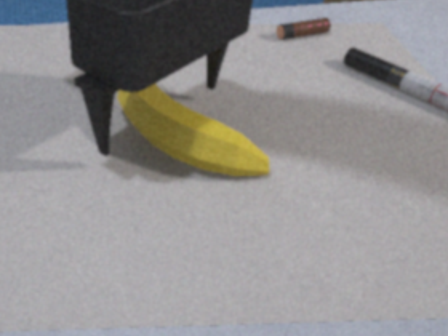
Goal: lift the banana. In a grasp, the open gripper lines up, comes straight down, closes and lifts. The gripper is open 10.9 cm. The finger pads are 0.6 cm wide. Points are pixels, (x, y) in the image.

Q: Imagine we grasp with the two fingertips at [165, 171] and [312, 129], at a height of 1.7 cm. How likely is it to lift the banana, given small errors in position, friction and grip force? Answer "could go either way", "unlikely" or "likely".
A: unlikely
